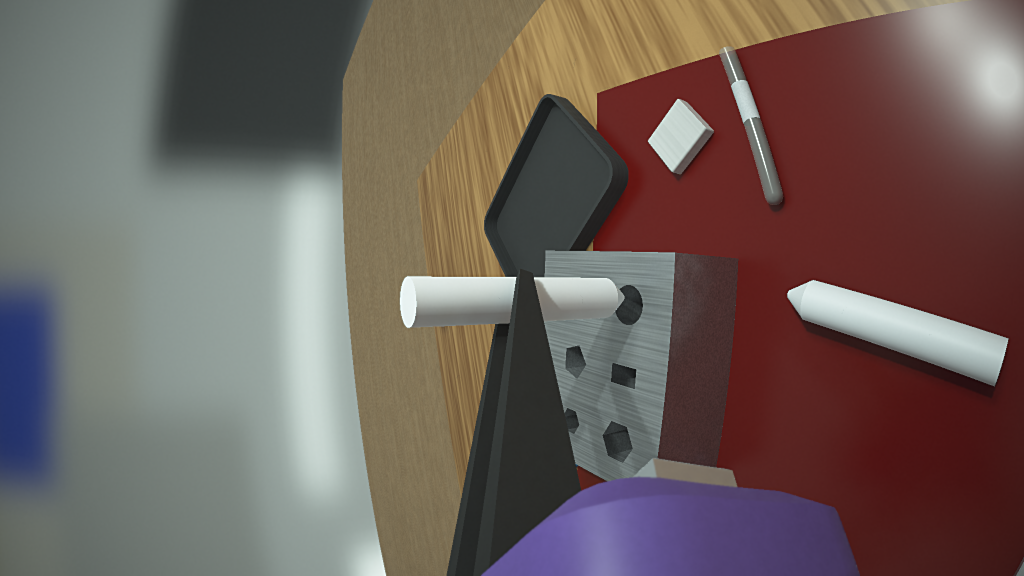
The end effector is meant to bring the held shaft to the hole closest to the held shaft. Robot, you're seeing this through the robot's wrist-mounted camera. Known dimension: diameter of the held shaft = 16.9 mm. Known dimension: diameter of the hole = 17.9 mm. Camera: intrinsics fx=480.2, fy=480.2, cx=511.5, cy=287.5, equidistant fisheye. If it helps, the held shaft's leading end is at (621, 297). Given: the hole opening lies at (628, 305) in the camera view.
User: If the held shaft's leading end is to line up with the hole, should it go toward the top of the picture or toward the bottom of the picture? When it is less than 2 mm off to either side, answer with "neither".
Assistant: down

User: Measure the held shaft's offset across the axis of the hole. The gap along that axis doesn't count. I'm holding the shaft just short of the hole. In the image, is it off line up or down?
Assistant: up

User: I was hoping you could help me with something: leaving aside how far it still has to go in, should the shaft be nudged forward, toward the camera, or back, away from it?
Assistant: back

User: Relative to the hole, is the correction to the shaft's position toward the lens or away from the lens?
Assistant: Away from the lens

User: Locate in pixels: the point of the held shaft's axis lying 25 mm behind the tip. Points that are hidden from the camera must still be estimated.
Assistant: (577, 298)

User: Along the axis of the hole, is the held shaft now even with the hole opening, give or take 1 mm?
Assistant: no

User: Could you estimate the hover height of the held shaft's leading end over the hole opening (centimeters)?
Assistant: 0.50

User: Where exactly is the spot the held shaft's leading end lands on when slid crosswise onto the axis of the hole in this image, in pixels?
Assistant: (620, 305)

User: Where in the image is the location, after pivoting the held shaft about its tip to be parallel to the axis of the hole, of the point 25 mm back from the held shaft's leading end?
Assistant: (577, 298)

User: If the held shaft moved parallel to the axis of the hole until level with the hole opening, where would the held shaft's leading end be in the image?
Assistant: (629, 297)
